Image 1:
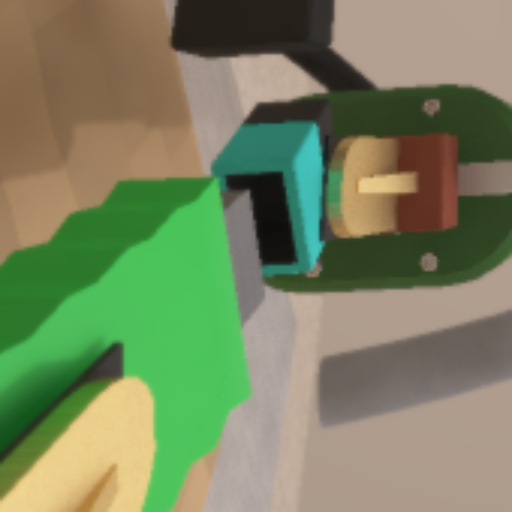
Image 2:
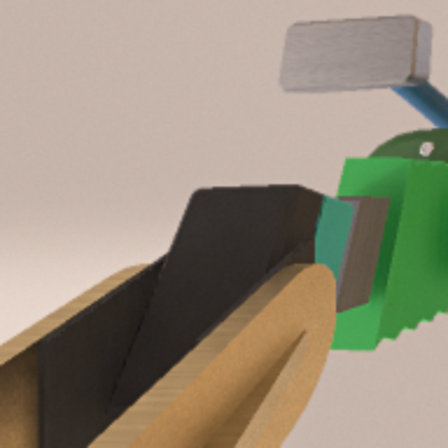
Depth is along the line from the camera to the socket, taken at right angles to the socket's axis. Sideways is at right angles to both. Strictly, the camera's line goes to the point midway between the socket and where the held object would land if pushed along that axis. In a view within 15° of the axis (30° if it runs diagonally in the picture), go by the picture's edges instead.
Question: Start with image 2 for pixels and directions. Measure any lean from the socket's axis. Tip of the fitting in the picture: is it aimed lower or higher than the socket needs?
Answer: lower
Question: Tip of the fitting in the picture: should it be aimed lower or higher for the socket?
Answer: higher
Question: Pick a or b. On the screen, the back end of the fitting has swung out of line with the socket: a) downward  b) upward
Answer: b
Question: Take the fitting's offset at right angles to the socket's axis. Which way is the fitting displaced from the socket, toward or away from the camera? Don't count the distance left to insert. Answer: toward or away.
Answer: away
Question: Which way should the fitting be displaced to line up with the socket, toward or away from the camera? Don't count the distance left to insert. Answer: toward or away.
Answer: toward
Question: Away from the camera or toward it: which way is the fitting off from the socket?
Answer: away
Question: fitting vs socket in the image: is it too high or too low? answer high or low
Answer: high
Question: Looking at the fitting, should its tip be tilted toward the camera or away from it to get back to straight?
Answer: toward
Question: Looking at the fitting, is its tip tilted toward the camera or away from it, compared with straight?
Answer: away
